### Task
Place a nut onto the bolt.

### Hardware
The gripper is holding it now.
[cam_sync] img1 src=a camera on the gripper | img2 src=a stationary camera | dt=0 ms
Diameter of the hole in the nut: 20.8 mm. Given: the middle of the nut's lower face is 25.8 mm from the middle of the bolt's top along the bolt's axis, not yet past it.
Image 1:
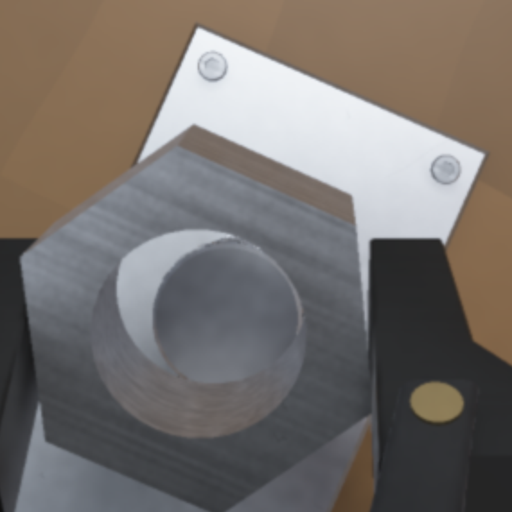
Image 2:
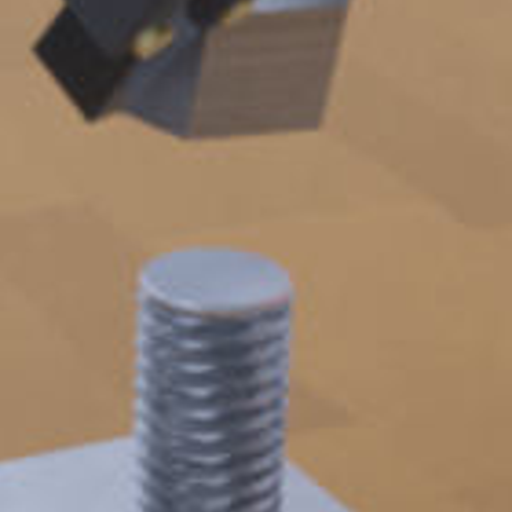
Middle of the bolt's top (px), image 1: (227, 318)
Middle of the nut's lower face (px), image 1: (212, 291)
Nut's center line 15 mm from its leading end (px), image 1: (200, 329)
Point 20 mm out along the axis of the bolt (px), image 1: (214, 334)
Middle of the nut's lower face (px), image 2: (189, 76)
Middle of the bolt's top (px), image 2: (215, 276)
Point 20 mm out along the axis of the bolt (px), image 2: (221, 130)
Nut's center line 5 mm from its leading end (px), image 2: (196, 41)
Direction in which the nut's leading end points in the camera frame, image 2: [-0.08, 0.88, 0.46]
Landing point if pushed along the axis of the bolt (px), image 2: (183, 264)
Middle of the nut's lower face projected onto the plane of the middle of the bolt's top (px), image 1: (228, 277)
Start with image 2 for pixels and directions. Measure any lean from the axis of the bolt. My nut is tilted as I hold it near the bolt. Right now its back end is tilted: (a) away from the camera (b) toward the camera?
b
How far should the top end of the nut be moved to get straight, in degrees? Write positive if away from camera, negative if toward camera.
+6°
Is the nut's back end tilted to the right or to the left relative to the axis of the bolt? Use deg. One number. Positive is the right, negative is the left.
+8
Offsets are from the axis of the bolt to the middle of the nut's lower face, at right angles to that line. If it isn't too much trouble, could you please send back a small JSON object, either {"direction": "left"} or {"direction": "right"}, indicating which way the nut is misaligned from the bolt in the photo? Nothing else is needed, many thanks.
{"direction": "left"}
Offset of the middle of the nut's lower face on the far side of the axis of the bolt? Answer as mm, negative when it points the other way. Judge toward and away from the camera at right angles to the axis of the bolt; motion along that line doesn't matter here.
+3.2
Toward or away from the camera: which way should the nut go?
Toward the camera
